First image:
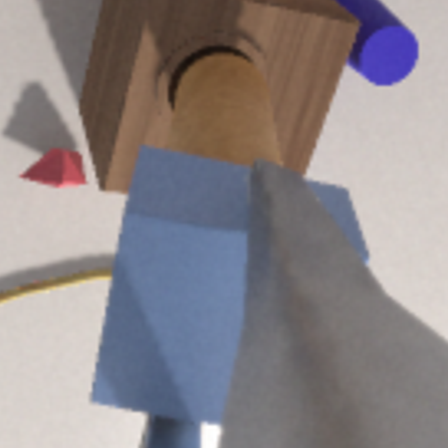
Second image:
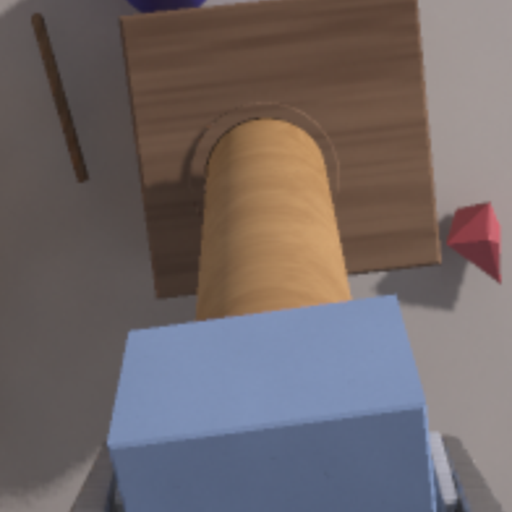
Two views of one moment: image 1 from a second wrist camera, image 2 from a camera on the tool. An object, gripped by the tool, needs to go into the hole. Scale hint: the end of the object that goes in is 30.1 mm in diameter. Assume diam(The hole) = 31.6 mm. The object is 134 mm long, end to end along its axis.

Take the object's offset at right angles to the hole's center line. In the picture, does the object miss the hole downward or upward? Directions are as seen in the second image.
It misses upward in the picture.
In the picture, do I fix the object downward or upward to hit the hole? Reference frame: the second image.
Fix it downward in the picture.
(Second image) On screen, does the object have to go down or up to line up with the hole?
Down
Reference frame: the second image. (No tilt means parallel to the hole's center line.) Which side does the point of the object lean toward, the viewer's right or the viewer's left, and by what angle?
The viewer's right, 2°
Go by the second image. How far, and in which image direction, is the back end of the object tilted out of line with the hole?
2° to the left
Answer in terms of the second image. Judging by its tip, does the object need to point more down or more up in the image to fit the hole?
down
